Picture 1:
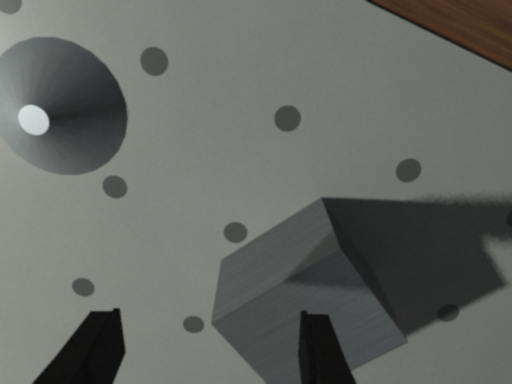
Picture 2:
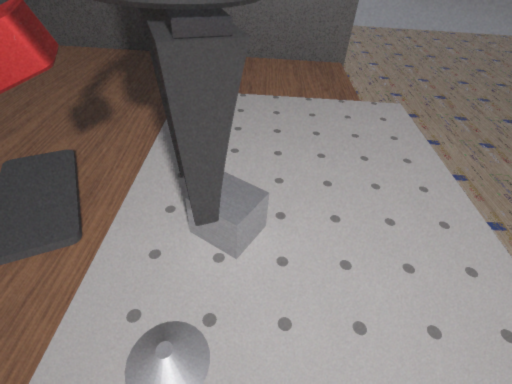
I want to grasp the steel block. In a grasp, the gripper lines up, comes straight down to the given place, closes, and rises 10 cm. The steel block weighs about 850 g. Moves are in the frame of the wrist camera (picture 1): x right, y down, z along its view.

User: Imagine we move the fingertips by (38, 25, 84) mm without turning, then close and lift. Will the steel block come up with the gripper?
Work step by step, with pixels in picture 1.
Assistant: Open fingertips: (266, 322) and (362, 323)
Their height above the table: 9 mm
Way in: a finger hits the steel block at (267, 367).
Answer: No
